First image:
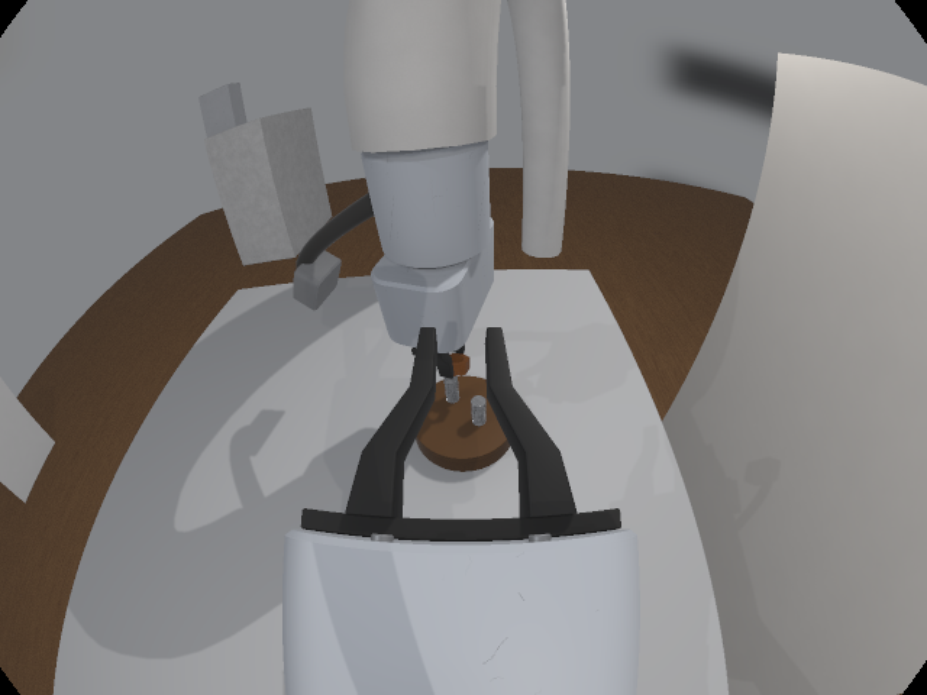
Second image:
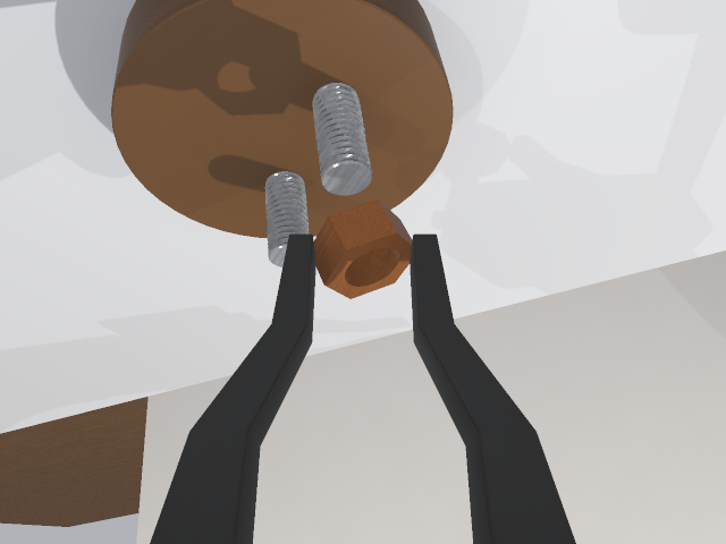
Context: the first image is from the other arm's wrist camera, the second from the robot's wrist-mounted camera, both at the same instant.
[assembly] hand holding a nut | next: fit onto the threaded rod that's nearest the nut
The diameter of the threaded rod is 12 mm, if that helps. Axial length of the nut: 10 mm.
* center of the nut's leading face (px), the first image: (456, 369)
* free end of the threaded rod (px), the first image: (450, 378)
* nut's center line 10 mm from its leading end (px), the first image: (456, 359)
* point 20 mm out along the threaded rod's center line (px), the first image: (448, 360)
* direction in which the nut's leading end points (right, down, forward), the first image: [0.02, 0.89, 0.45]
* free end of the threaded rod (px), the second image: (347, 180)
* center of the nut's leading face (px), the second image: (354, 233)
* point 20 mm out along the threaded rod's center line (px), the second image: (357, 253)
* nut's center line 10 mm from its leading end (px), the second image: (371, 267)
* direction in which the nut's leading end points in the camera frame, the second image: [-0.38, -0.77, 0.52]
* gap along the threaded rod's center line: 10.9 mm
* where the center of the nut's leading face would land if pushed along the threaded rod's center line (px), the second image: (349, 195)
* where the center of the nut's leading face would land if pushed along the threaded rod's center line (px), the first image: (457, 379)
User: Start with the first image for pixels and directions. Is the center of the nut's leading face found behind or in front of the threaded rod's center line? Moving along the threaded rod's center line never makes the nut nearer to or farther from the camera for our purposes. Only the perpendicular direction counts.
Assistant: in front
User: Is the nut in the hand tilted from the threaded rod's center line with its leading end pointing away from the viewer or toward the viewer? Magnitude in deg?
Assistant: toward, 15.0°
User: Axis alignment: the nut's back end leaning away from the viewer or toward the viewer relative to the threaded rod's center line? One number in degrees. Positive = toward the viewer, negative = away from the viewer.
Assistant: -15.0
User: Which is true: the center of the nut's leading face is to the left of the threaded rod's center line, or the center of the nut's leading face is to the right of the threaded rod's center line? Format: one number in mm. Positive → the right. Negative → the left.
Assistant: 5.4
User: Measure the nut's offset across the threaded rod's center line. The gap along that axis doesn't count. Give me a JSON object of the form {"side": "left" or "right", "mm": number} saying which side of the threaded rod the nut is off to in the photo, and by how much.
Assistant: {"side": "right", "mm": 5.4}
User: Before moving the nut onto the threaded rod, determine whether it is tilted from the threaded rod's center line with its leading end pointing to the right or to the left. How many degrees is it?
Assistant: left, 3.1°
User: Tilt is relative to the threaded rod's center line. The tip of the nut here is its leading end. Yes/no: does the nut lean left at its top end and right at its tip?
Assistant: no
